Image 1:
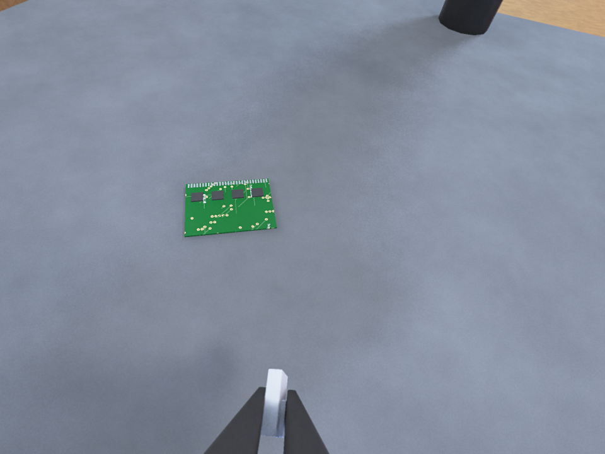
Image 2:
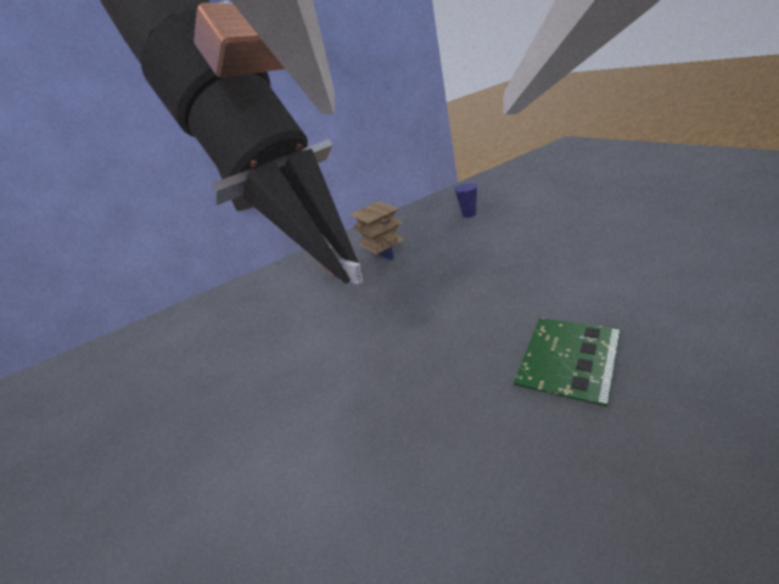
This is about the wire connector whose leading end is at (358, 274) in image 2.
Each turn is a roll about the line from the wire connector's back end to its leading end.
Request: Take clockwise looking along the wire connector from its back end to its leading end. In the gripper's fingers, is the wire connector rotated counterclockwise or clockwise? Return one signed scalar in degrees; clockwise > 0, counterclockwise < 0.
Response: -11
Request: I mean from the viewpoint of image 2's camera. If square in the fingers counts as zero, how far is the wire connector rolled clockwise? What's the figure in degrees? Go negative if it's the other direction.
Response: +11
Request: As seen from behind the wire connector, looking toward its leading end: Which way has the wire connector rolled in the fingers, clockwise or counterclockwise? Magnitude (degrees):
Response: 11 degrees counterclockwise
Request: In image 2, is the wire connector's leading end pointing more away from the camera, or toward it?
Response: Toward
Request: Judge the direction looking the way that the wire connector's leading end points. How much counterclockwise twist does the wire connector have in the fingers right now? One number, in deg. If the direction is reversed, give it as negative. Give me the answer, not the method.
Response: +11
